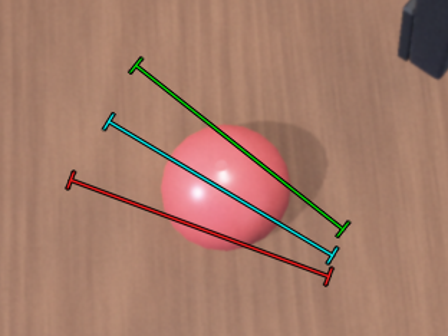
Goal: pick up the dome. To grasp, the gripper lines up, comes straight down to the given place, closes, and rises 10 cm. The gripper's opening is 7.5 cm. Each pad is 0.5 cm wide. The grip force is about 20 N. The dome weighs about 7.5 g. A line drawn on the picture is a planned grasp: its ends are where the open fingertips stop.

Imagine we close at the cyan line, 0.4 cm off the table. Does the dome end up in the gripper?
Yes.
